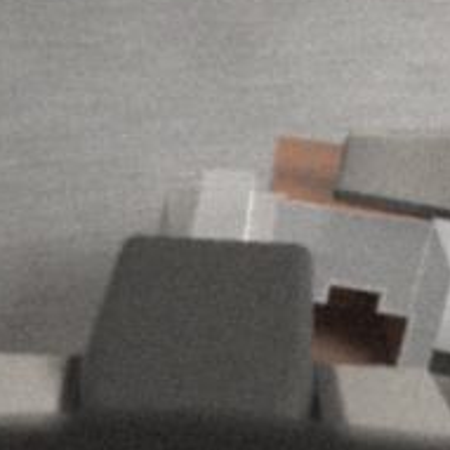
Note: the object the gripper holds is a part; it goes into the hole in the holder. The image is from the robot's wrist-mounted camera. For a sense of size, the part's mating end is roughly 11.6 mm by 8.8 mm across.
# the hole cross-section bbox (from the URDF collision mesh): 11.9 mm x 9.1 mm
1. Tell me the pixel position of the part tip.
[226, 219]

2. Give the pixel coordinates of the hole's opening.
[344, 336]

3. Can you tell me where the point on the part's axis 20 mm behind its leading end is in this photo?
[209, 322]

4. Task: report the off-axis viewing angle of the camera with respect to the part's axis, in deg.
26.1°

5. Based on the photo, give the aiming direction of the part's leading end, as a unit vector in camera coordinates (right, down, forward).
[0.20, -0.51, 0.84]

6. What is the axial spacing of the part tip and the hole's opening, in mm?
2 mm

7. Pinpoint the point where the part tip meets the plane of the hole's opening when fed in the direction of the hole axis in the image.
[227, 212]

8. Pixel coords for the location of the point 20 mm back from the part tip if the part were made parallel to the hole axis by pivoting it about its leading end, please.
[212, 299]

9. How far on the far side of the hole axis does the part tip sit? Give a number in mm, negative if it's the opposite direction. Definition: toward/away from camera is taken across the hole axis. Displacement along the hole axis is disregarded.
-14

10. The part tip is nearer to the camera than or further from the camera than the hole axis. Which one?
Nearer

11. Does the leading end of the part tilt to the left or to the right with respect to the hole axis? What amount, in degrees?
Right, 1.0°

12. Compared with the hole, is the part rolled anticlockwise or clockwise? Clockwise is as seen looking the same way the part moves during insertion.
Anticlockwise

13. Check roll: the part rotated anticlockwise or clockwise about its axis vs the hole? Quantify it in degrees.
Anticlockwise, 6.7°

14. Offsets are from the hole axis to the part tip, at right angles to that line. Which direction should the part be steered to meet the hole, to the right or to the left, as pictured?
It should be steered to the right.

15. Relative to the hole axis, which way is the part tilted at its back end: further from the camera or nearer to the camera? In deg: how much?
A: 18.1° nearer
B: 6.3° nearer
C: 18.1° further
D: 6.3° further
D

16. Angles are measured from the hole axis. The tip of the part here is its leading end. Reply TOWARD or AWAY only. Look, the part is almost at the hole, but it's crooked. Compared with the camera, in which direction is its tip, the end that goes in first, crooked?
TOWARD

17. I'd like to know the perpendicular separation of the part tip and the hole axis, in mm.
18 mm
